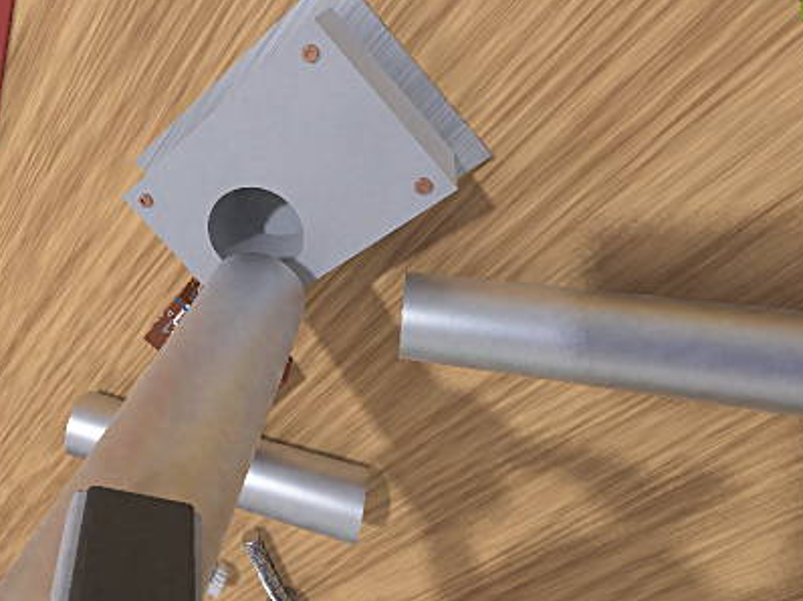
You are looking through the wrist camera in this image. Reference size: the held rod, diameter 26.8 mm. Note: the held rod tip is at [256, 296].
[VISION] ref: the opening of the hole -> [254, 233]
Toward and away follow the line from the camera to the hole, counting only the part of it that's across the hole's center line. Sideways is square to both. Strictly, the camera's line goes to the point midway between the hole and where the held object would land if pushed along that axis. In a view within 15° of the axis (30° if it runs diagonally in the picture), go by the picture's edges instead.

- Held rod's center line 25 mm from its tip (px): [229, 349]
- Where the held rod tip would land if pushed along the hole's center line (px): [265, 279]
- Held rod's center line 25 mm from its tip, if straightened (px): [230, 350]
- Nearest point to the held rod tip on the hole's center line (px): [245, 248]
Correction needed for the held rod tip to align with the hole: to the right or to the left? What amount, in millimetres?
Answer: 8.6 mm left
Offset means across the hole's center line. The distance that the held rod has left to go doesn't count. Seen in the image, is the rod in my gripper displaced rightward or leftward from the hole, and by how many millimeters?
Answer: Rightward, 8.6 mm
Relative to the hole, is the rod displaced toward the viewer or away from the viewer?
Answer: Away from the viewer
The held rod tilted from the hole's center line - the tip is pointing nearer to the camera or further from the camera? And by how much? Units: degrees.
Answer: 1 deg further
